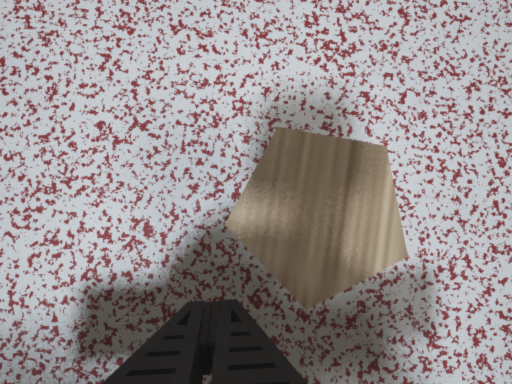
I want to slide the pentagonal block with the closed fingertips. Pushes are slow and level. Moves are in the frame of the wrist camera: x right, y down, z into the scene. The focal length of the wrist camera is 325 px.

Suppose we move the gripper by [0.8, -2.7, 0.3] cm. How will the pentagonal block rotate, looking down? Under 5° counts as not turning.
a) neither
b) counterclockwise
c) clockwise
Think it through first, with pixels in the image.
The push goes from [214, 314] to [243, 211].
In the image, it goes mostly up.
The center of mass is at [308, 214]. Projected to the push's height, it's at [317, 212].
The push's line passes left of the center of mass.
Pushing up, left of the center of mass, turns it clockwise.
Answer: c
